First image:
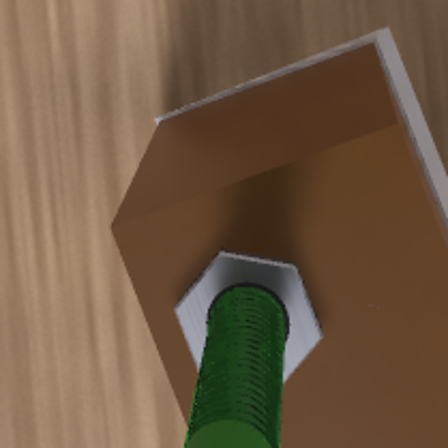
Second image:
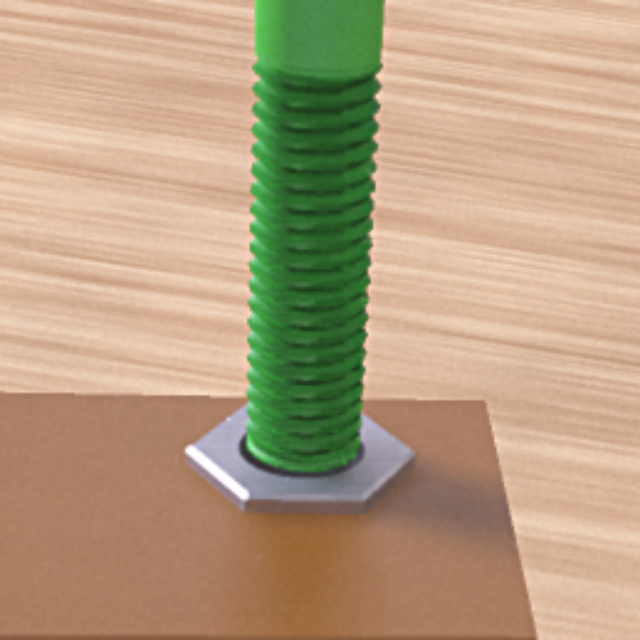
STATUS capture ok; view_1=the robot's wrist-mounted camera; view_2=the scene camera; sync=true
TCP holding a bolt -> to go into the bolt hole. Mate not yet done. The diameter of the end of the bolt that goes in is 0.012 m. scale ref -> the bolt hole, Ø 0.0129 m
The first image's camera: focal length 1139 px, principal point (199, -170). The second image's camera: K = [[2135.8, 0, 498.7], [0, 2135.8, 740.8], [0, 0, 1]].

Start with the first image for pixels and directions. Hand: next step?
It's lined up and straight, so push it straight in.

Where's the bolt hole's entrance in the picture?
(247, 323)

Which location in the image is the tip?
(247, 323)

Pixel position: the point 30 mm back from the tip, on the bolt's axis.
(234, 425)

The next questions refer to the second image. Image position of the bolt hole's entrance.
(301, 448)

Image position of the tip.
(303, 446)

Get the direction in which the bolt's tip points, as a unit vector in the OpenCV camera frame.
[-0.09, 0.82, 0.57]

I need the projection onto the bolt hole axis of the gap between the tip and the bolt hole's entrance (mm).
0.2 mm

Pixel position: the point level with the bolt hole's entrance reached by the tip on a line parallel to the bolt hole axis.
(303, 448)

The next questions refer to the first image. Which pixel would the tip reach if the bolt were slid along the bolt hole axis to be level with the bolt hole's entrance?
(247, 322)
